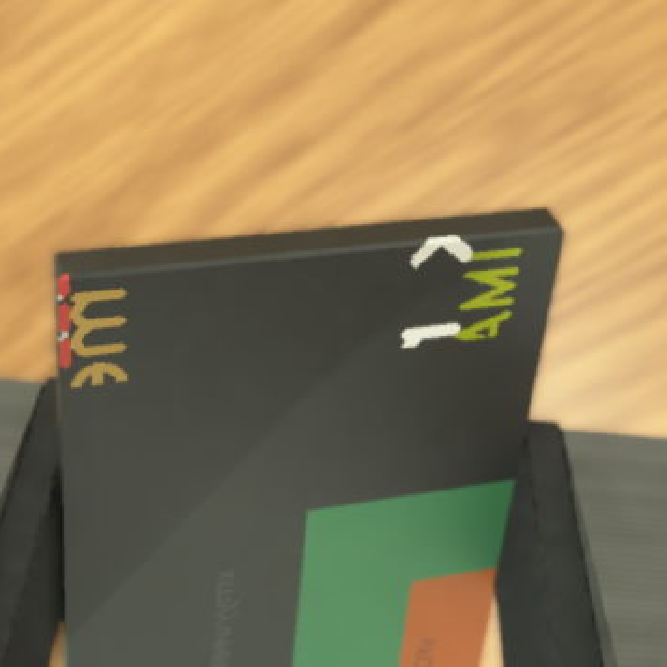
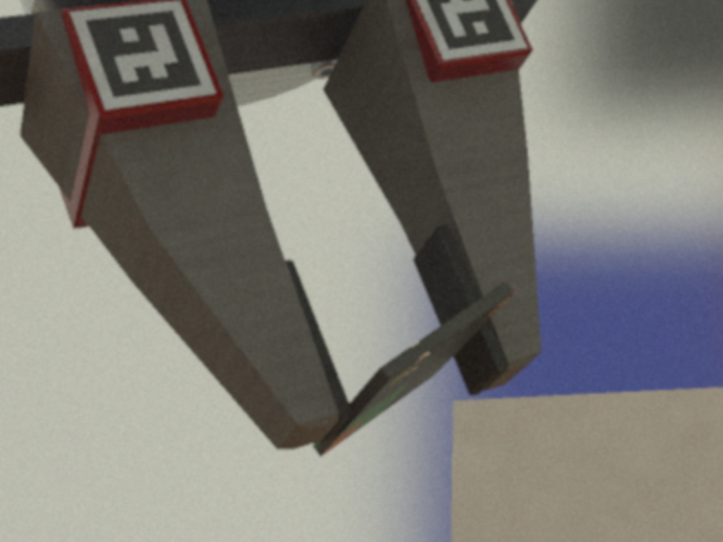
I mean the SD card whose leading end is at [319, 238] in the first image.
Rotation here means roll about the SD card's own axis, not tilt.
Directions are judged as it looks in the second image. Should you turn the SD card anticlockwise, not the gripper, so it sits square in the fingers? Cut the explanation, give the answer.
No
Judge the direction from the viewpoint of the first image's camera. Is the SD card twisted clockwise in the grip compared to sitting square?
No
